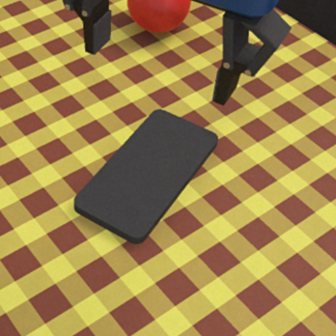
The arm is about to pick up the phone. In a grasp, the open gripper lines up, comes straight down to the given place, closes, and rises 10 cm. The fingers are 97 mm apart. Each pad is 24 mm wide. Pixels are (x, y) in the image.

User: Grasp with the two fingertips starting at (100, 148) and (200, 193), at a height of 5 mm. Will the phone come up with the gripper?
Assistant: Yes.
